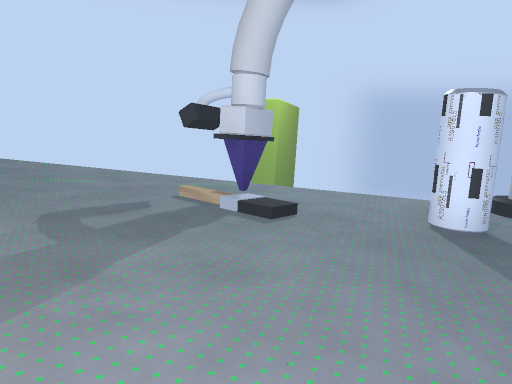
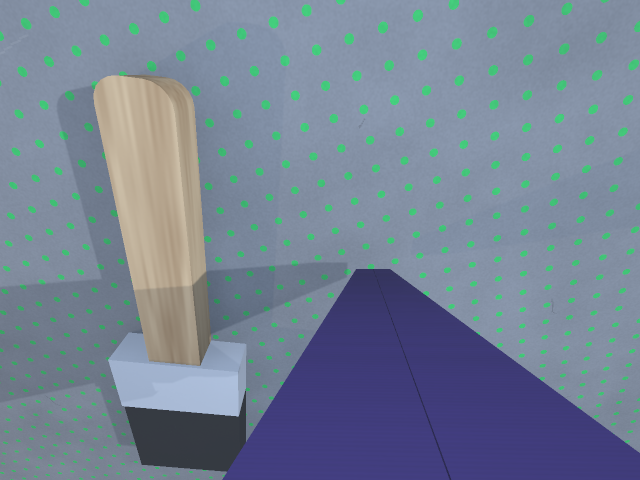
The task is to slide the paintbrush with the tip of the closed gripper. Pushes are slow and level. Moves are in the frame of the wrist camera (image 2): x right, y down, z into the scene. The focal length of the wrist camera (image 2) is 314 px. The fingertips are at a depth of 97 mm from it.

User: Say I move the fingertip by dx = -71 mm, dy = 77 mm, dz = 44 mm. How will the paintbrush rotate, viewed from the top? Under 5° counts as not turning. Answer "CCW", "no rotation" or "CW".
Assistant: CW
